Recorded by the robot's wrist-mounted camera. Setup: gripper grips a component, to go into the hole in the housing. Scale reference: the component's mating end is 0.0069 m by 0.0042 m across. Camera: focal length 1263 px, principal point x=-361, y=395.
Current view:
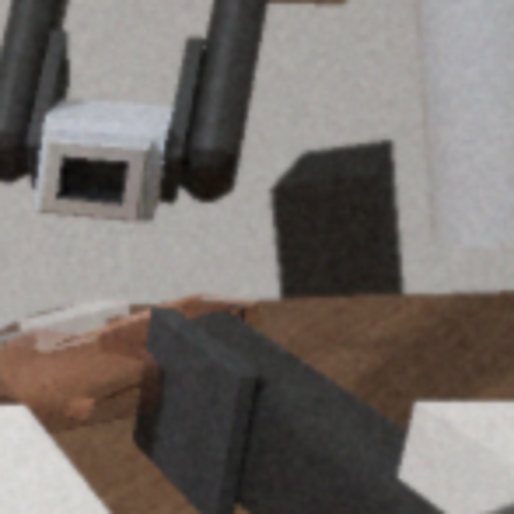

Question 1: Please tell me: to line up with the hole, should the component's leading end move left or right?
left

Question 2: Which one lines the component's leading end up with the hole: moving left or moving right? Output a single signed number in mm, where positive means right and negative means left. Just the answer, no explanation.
-19.8

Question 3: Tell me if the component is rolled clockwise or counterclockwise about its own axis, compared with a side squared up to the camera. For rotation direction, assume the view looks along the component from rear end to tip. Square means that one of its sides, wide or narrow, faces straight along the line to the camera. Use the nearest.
clockwise

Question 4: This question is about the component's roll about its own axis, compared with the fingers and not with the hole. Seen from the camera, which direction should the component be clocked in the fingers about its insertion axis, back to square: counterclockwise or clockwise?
clockwise

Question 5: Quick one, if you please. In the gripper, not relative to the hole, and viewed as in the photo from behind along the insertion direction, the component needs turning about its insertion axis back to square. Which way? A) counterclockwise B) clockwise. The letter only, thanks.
B

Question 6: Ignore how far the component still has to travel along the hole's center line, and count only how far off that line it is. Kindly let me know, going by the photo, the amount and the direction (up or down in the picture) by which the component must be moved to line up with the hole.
Up, 6.9 mm

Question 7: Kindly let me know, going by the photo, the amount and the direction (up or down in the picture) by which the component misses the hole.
Down, 6.9 mm

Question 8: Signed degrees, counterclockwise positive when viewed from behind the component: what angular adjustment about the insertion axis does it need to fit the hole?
-8

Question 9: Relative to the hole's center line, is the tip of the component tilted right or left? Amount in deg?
right, 30 degrees

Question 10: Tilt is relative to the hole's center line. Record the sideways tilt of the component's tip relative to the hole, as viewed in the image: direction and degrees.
Right, 30°
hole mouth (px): x=92, y=180
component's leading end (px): x=236, y=312
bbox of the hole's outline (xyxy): [59, 159, 125, 202]
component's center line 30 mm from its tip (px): x=61, y=378
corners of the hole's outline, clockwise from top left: x=64, y=159, x=125, y=164, x=120, y=202, x=59, y=196

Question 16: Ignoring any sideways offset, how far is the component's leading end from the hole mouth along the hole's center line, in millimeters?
Can't tell exactly from nearly end-on: probably 24 to 44 mm. A side view would help.
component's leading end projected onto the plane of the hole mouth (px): x=242, y=247
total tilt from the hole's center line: 31 degrees
